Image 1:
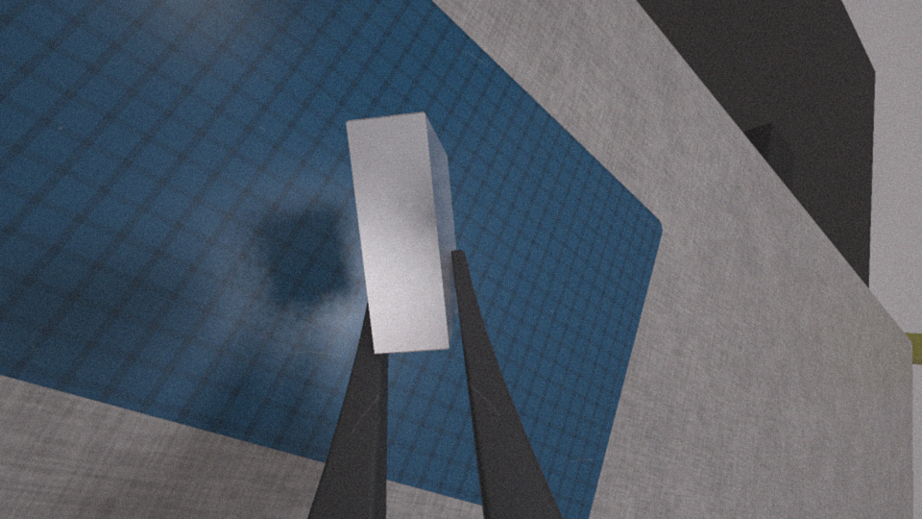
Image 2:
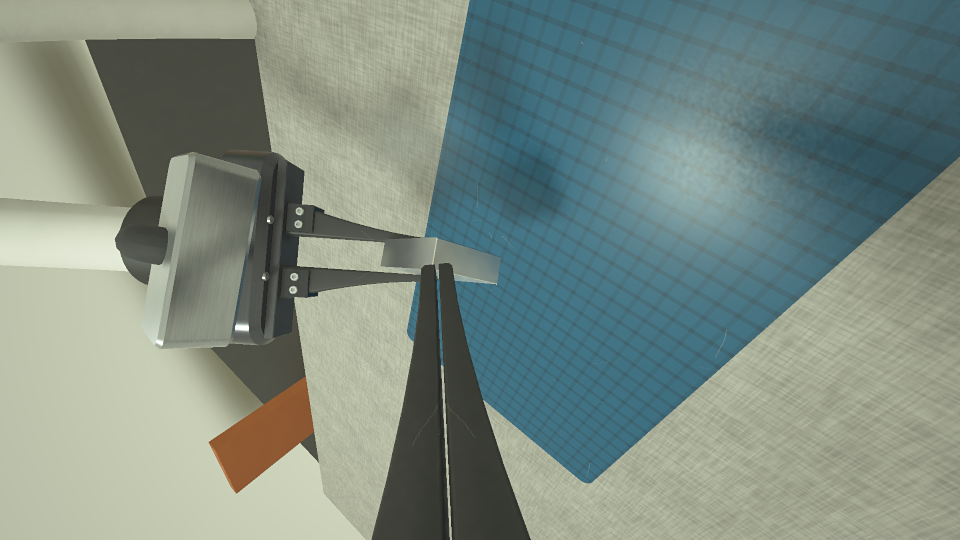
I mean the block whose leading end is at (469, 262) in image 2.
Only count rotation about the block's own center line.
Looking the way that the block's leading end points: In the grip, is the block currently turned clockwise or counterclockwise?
counterclockwise

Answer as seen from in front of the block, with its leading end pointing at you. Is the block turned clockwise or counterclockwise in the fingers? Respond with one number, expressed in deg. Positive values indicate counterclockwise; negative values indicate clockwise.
-7

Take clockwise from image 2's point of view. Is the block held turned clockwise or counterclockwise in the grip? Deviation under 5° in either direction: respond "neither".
clockwise

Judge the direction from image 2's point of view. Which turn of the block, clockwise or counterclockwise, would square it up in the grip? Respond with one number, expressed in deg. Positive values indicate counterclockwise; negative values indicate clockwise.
7
